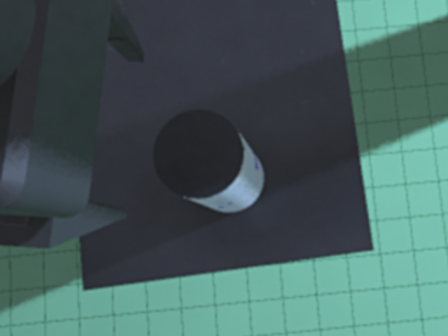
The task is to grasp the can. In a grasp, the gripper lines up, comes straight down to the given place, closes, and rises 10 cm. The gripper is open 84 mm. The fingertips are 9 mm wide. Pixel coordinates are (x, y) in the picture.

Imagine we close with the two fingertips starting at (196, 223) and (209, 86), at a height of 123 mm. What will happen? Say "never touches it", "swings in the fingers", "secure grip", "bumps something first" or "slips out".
secure grip
